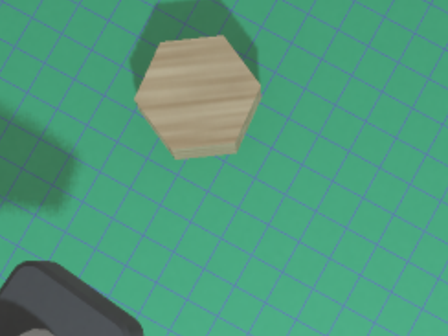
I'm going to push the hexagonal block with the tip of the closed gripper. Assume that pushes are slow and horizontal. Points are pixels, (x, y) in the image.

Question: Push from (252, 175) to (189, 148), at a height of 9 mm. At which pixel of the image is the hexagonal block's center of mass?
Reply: (199, 98)

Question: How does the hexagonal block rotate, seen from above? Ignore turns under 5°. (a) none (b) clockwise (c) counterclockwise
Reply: b
